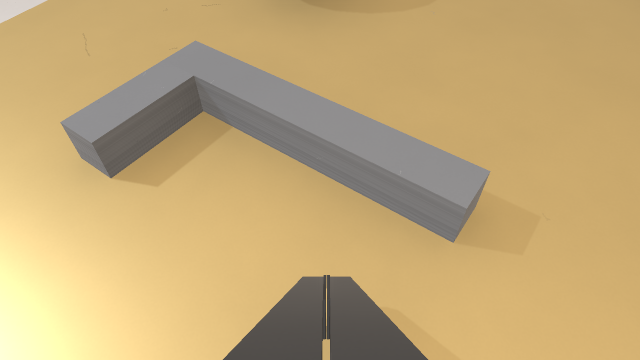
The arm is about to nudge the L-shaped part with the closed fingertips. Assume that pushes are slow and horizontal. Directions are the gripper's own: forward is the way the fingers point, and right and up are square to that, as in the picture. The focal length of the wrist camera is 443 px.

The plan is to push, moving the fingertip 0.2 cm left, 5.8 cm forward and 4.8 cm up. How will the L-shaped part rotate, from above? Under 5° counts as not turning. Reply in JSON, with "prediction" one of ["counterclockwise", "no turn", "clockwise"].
{"prediction": "counterclockwise"}
